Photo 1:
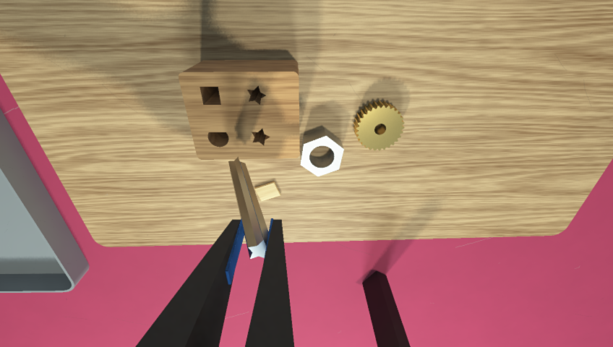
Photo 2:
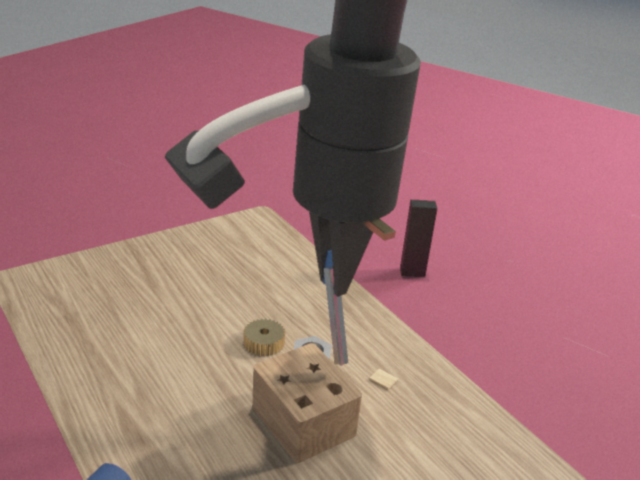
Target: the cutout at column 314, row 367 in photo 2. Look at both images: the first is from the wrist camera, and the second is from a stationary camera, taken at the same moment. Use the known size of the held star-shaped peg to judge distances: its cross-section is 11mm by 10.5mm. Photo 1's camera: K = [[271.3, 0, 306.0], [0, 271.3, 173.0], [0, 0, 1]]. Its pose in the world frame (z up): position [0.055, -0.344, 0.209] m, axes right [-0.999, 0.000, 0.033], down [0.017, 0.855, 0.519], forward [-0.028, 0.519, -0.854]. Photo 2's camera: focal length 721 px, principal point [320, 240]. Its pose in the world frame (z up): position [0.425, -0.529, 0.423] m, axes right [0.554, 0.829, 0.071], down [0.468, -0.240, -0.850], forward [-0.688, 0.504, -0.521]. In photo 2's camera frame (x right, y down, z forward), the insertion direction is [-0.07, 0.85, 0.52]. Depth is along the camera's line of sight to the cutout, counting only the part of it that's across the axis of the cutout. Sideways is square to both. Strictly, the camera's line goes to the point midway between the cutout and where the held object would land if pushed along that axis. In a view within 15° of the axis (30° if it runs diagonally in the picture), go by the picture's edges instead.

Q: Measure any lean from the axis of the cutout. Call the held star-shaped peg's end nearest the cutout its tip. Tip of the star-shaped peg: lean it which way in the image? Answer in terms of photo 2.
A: Left

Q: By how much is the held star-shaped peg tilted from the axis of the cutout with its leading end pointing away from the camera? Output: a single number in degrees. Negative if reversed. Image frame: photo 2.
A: -14

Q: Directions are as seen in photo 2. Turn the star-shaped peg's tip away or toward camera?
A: away

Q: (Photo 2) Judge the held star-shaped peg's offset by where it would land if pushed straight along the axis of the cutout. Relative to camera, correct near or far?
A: Far

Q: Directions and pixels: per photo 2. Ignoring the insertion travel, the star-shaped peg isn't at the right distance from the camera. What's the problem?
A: It's too close to the camera.
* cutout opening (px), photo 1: [260, 137]
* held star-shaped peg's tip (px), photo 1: [236, 164]
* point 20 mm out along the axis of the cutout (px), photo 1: [256, 150]
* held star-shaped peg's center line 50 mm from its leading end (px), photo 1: [249, 210]
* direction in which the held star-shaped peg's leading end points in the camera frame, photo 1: [-0.34, -0.48, 0.81]
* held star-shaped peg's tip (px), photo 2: [341, 362]
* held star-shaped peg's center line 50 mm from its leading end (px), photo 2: [335, 302]
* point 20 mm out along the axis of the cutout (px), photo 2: [315, 347]
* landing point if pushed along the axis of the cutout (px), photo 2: [340, 373]
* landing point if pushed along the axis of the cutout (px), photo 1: [239, 156]
